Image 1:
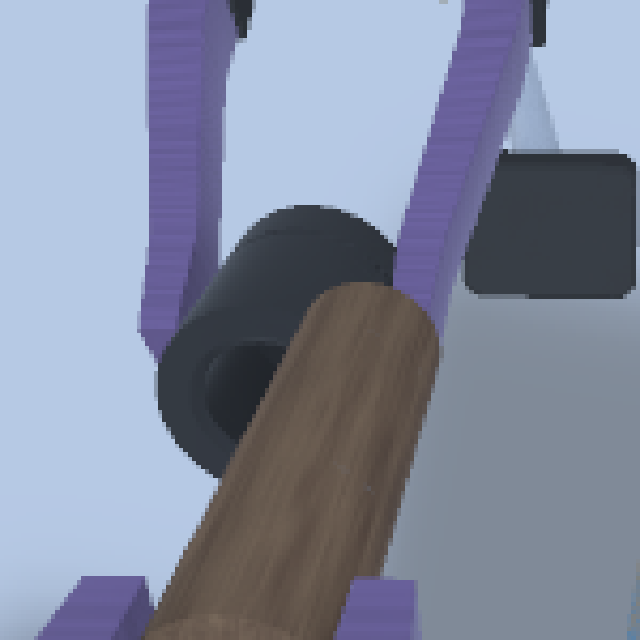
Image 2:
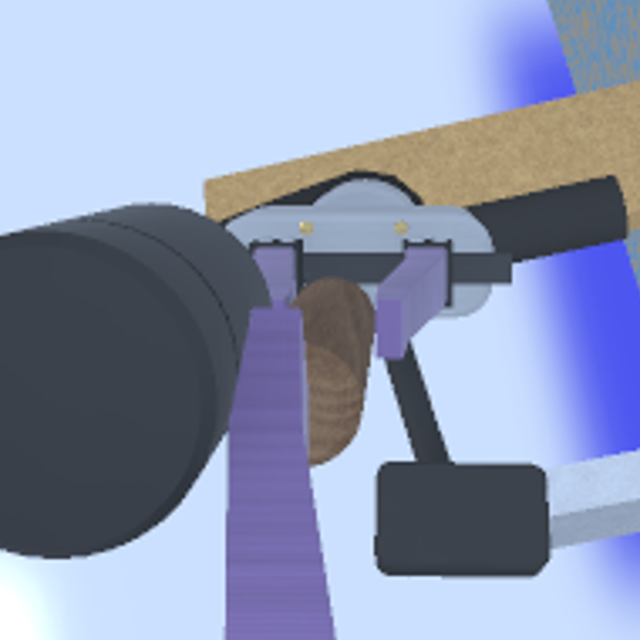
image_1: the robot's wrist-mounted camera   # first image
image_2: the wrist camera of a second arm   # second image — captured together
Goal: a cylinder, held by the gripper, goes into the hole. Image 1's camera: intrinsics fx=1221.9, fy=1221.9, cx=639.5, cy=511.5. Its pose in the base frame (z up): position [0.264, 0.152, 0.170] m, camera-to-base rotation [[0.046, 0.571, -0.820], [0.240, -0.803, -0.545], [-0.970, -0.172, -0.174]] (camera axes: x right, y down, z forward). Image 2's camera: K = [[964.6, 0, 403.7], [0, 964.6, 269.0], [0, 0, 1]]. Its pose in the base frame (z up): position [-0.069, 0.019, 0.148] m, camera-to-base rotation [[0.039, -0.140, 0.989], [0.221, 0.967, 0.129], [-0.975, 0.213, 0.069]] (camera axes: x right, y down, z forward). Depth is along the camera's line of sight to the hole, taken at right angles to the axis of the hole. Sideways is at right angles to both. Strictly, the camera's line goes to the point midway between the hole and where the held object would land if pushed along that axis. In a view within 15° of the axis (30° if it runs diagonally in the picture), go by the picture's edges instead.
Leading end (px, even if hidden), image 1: (373, 341)
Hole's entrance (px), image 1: (267, 406)
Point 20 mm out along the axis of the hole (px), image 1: (235, 468)
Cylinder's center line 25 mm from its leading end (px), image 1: (342, 420)
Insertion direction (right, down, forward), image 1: [-0.01, -0.56, 0.83]
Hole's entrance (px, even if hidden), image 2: (155, 321)
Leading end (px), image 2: (297, 409)
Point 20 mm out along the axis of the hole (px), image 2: (184, 300)
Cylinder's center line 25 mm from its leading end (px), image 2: (311, 374)
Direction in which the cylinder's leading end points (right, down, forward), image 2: [0.00, 0.13, -0.99]
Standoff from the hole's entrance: 8 mm
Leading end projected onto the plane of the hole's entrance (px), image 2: (291, 423)
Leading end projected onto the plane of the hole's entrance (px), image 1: (381, 318)
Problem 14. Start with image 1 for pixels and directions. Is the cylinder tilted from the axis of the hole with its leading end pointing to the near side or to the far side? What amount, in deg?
0.0 degrees
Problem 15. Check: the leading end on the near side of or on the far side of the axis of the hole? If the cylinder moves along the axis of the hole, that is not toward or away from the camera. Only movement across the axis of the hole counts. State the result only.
Near side
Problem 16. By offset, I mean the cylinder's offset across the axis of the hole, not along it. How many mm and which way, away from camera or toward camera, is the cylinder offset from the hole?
25 mm toward the camera.
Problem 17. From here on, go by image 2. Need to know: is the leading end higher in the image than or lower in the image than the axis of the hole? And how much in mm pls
Lower, 17 mm
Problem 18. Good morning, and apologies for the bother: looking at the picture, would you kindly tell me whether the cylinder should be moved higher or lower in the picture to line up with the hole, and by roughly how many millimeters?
Higher, by 17 mm
